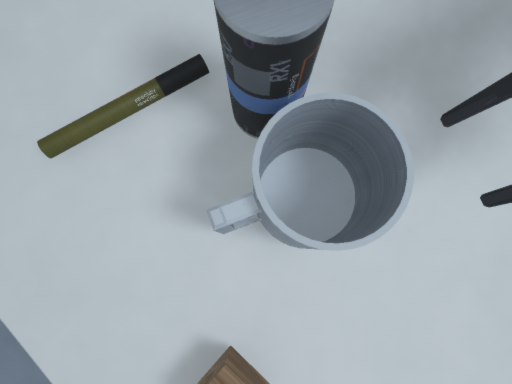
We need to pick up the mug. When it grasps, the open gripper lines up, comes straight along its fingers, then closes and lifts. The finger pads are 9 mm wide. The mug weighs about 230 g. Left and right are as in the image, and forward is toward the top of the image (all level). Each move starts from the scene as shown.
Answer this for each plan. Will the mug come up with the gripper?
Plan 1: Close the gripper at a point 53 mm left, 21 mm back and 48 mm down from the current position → No.
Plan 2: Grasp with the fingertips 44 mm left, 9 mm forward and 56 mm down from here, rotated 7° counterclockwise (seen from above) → No.
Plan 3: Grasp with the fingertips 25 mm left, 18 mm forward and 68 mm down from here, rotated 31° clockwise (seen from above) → No.
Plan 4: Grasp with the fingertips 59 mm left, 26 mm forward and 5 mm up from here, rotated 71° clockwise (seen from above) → Yes.
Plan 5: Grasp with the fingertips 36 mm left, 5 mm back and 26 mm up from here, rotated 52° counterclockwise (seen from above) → No.
